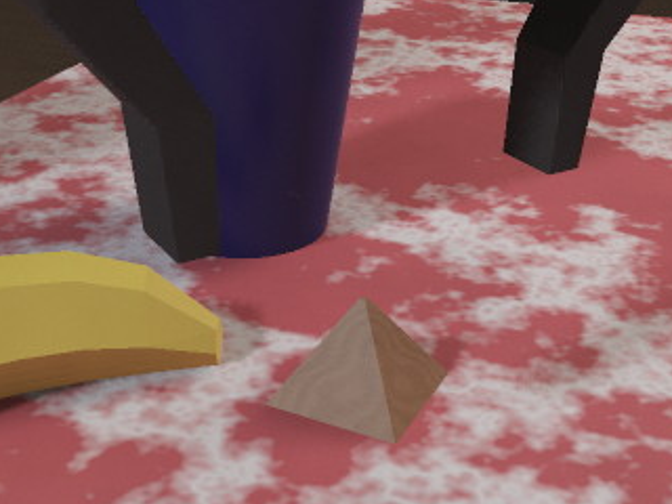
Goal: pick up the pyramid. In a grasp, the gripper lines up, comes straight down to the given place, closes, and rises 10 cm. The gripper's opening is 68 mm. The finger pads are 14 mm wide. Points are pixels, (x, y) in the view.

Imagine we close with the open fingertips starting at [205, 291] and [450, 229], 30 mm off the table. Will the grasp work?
No
